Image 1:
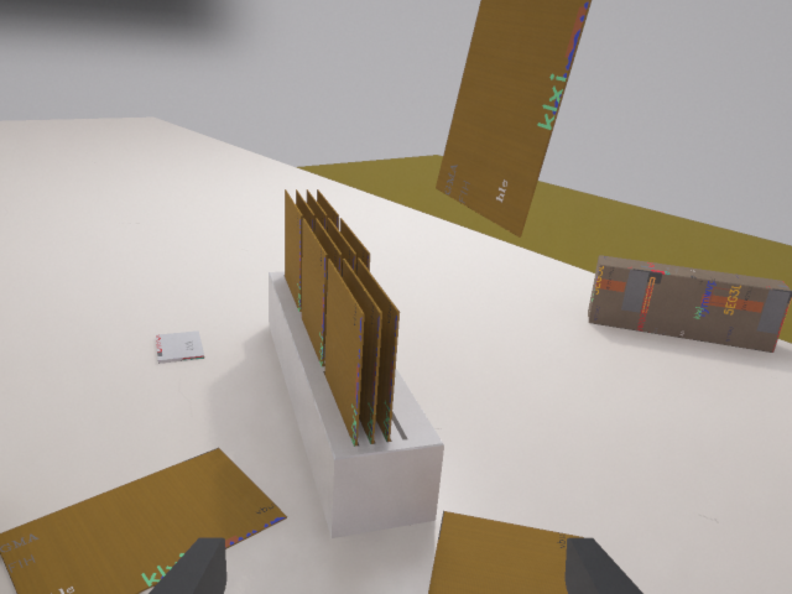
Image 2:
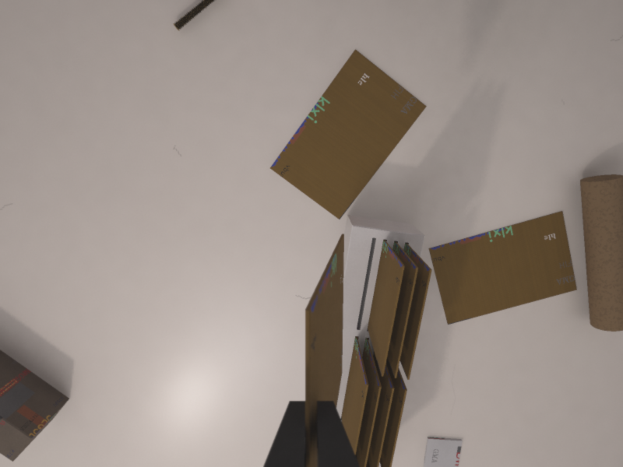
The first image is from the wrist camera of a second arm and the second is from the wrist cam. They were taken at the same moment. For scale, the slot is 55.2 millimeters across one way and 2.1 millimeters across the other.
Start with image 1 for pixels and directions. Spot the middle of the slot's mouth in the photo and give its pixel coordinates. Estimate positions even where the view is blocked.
(384, 400)

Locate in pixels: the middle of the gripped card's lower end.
(473, 210)

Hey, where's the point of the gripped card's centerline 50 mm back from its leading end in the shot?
(514, 57)

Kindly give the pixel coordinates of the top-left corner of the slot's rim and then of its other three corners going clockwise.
(364, 367), (368, 367), (407, 439), (402, 439)

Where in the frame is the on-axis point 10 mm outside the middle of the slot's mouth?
(385, 378)

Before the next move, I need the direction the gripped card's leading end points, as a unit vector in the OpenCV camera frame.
[-0.21, 0.91, 0.36]

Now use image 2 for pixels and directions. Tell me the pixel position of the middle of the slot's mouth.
(366, 284)

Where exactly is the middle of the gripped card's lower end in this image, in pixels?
(342, 304)

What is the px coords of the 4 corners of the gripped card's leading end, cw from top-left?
(341, 237), (344, 237), (342, 369), (339, 368)

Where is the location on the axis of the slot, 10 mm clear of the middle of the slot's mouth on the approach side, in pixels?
(368, 290)

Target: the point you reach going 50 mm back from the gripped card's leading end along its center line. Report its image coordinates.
(327, 363)

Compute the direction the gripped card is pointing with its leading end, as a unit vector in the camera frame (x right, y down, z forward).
[0.14, -0.15, 0.98]

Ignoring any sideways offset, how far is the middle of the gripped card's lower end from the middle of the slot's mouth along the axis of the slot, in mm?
82.8 mm

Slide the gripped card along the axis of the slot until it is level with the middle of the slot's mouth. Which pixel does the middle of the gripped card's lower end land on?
(332, 251)

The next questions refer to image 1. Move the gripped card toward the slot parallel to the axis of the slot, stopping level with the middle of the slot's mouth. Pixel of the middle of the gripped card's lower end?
(449, 416)

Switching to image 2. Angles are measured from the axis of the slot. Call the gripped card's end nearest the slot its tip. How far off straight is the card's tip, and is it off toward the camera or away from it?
5°, away from the camera

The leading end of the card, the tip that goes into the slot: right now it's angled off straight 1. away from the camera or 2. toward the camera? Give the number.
1

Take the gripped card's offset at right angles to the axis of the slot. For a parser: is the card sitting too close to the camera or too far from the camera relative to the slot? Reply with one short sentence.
It is too close to the camera.

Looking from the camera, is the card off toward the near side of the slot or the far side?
Near side

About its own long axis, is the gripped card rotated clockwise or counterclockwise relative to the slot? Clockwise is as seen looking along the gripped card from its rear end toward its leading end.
counterclockwise

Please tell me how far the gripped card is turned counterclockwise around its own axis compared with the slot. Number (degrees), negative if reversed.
8

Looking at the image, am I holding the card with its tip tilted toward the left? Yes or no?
No

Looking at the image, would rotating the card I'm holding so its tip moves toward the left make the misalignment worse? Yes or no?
No

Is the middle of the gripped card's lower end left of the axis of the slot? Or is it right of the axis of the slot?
left
